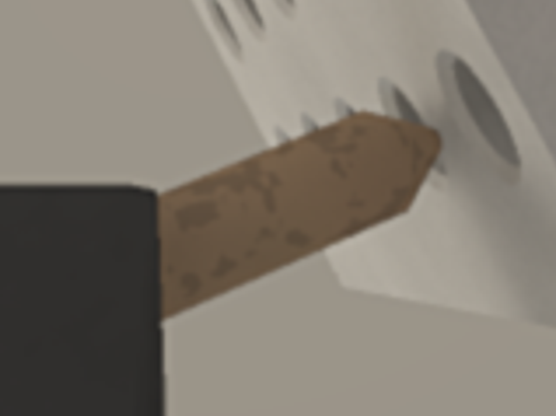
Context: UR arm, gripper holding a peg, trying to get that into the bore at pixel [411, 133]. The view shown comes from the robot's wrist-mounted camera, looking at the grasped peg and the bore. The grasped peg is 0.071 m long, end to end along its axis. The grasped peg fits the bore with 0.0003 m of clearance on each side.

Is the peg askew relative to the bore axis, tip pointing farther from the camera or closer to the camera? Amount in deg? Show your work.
If it were straight, the peg would be seen about 75° from end-on
It's seen about 64° from end-on
Its back end leans 75 - 64 = 11° closer to the camera, so its tip points farther from the camera
=> 11° farther

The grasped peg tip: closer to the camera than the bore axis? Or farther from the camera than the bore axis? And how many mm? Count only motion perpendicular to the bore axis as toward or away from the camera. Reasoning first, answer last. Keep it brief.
Tip at (435, 138), bore at (411, 133)
Gap along the axis ≈ 0.4 mm
Pushed straight in, it lands at (439, 137)
Its miss has a component of 22.9 px closer to the camera
Scale that way ≈ 2.49 px/mm
Offset = 22.9 / 2.49 = 9.2 mm
=> 9.2 mm closer

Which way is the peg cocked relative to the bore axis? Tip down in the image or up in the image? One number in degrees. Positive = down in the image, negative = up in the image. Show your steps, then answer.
Tip at (435, 138)
20 mm back along its center line: (259, 214)
If it were straight, that would be at (259, 235)
The difference has a component of 18.5 px up in the image
At about 10.76 px/mm, that's 18.5 / 10.76 = 1.7 mm
Its back end leans asin(1.7 / 20) = 5° that way, so its tip points down in the image
=> 5

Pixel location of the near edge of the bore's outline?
(423, 127)

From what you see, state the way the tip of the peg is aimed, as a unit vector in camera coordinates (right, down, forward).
[0.89, -0.30, 0.35]
